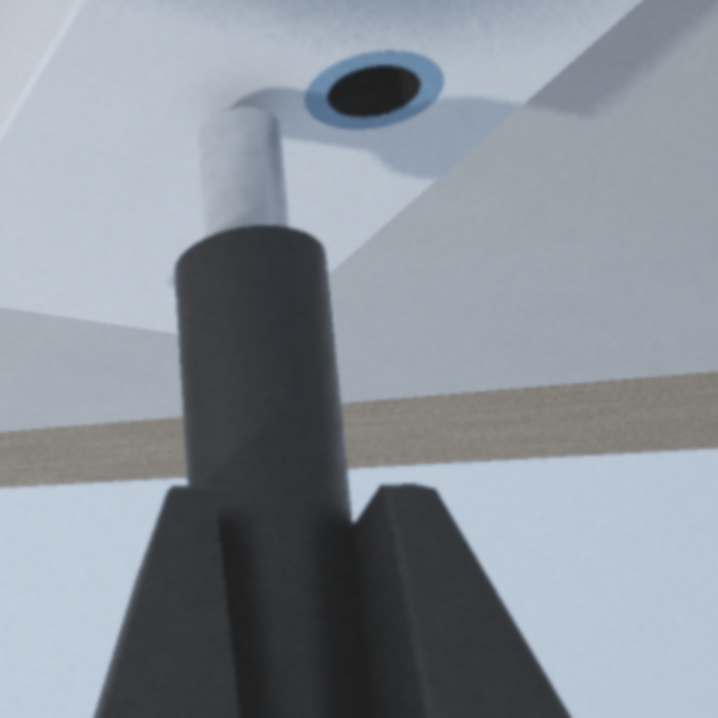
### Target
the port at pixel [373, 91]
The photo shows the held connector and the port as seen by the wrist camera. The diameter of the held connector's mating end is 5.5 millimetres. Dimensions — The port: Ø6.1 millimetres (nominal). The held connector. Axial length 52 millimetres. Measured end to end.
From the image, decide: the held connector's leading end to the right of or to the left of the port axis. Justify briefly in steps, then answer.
Tip at [237, 122], port at [373, 91]
Gap along the axis ≈ 1.4 mm
Pushed straight in, it lands at [237, 104]
Its miss has a component of 137.1 px left
Scale that way ≈ 15.54 px/mm
Offset = 137.1 / 15.54 = 8.8 mm
=> left

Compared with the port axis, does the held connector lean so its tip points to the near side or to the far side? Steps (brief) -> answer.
Tip at [237, 122]
30 mm back along its center line: [271, 538]
If it were straight, that would be at [254, 546]
The difference has a component of 6.4 px to the near side
At about 5.06 px/mm, that's 6.4 / 5.06 = 1.3 mm
Its tail end leans asin(1.3 / 30) = 2° that way, so its tip points to the far side
=> far side

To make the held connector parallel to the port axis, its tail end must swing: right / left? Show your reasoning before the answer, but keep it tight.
Tip at [237, 122]
30 mm back along its center line: [271, 538]
If it were straight, that would be at [254, 546]
The difference has a component of 17.9 px right
At about 16.71 px/mm, that's 17.9 / 16.71 = 1.1 mm
Its tail end leans asin(1.1 / 30) = 2° that way, so its tip points left
=> left

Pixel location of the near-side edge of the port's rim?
[373, 64]
